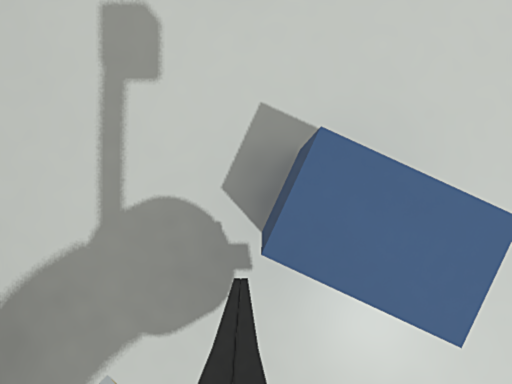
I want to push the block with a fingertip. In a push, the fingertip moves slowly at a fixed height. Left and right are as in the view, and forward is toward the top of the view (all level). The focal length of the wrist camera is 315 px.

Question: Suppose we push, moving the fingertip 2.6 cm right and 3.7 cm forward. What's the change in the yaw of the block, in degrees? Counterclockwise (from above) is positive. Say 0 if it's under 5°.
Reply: -22
